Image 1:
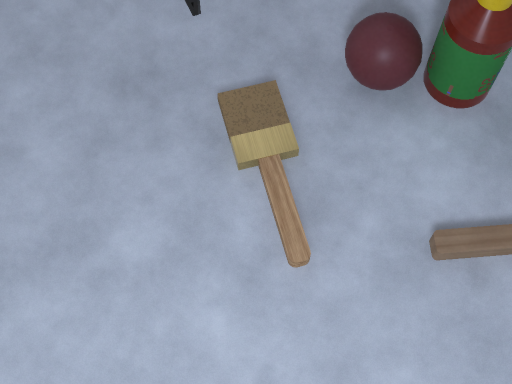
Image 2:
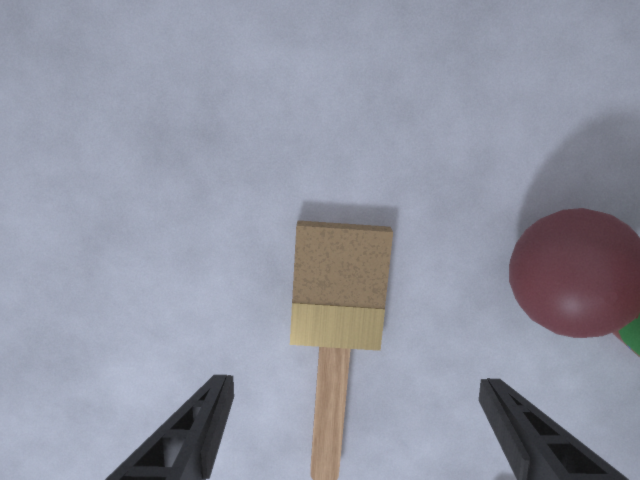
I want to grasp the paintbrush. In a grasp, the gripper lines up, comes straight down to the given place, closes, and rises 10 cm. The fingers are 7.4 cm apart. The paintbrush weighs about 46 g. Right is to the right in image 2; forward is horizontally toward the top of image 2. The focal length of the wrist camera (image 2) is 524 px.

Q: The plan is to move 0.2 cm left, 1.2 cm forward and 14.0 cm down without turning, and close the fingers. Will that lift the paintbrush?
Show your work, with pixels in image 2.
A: Open fingertips: (272, 227) and (406, 229)
Their height above the table: 0.7 cm
Way in: clear.
The fingers overlap it by 0.5 cm from their tips.
Width at the pads: 5.2 cm
Once gripped, the pads press on it head-on.
Weight: about 46 g
Center of mass: (335, 333), 6.4 cm horizontally from the middle of where it's gripped
The pads can hold that.
Answer: Yes

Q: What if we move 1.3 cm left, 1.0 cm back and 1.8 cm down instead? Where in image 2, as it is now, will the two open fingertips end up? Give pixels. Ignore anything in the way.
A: (205, 380) and (422, 383)

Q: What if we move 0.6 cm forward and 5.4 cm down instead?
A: (256, 297) and (442, 300)

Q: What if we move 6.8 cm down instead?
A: (261, 298) and (434, 300)

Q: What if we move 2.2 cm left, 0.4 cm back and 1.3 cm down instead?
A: (174, 373) and (399, 377)
